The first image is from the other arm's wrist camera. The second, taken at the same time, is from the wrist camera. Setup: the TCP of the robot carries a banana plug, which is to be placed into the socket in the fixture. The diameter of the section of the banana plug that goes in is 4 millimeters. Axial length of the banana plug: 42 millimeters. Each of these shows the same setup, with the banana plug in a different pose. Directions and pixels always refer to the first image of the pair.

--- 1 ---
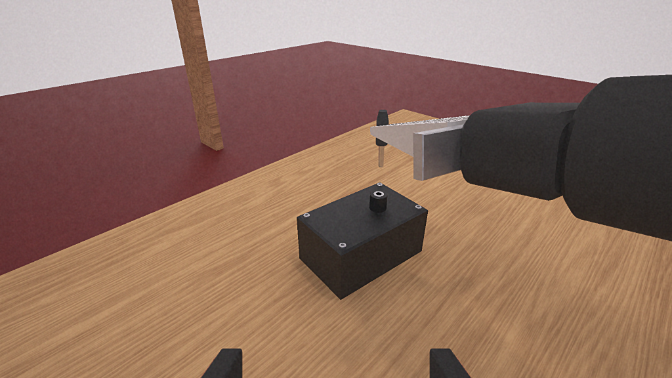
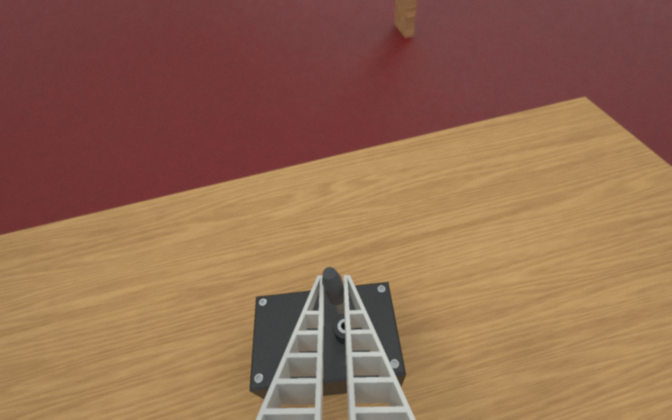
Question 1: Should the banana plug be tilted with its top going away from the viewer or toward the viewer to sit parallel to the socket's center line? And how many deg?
1° away
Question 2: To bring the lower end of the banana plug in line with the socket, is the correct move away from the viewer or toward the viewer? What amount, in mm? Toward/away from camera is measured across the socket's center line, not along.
0.1 mm toward
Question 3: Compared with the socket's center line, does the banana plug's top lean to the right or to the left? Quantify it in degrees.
2° left
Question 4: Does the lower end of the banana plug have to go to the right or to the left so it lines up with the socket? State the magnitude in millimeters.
0.0 mm
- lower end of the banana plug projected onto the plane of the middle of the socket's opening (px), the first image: [378, 193]
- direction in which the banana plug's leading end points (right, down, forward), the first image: [0.03, 0.85, 0.53]

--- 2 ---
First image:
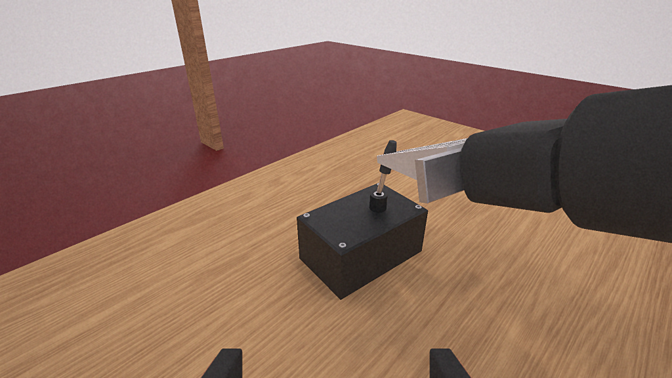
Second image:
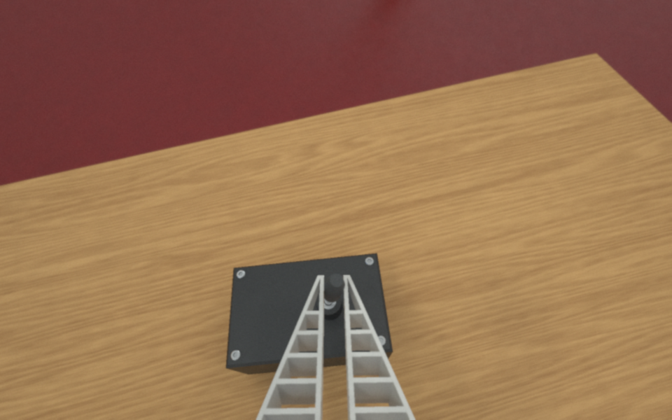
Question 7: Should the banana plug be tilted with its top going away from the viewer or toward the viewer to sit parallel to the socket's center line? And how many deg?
3° toward
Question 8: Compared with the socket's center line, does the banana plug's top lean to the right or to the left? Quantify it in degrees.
10° right
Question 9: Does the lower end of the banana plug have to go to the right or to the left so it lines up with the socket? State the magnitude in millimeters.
0.1 mm left
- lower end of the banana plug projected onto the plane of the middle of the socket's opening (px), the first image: [379, 193]
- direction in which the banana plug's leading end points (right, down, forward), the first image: [-0.17, 0.86, 0.49]

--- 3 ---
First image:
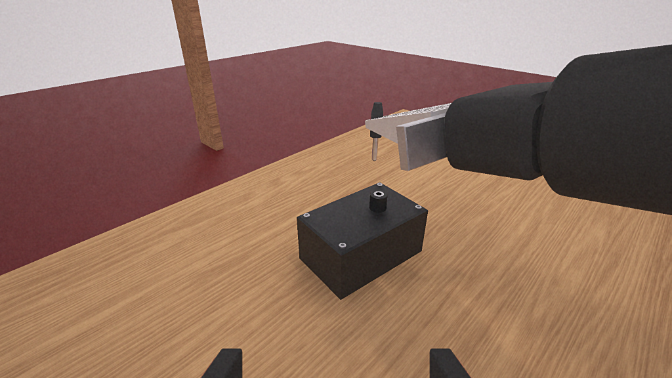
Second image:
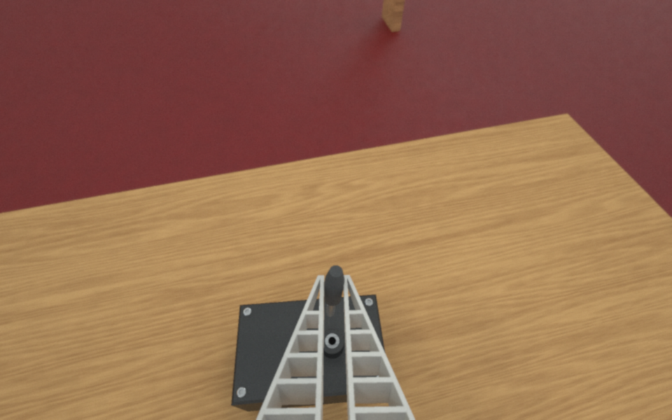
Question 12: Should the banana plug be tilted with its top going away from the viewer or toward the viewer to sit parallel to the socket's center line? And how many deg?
6° toward
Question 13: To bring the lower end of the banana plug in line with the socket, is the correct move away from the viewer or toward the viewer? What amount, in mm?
4.6 mm toward
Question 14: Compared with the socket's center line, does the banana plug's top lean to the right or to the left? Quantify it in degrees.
0°
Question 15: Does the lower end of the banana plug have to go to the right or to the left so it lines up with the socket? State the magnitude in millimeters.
5.0 mm right
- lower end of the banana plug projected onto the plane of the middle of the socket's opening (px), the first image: [372, 190]
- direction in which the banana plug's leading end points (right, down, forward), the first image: [-0.02, 0.91, 0.42]
